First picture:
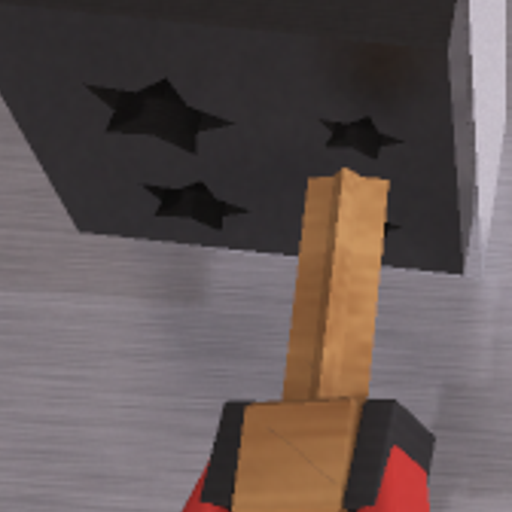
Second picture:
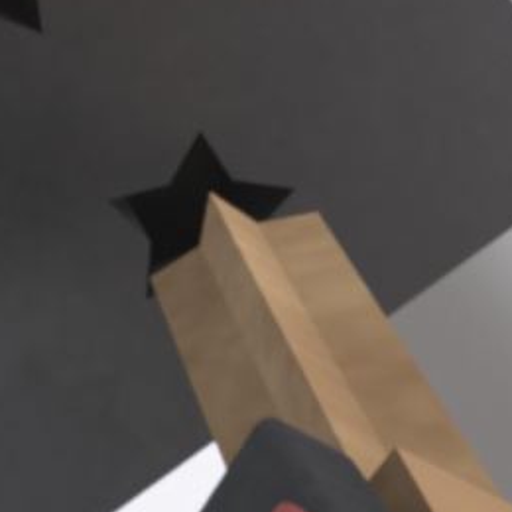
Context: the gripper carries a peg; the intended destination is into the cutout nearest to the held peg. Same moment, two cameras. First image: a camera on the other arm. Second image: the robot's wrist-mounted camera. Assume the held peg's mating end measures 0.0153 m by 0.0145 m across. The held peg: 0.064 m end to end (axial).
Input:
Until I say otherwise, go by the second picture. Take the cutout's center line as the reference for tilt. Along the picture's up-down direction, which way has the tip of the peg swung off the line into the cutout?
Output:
Upward
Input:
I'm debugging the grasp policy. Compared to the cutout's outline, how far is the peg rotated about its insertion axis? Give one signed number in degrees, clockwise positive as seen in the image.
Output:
-21.2°
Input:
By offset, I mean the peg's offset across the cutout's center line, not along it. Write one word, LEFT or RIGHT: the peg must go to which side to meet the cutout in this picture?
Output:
LEFT
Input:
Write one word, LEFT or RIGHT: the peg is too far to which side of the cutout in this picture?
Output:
RIGHT
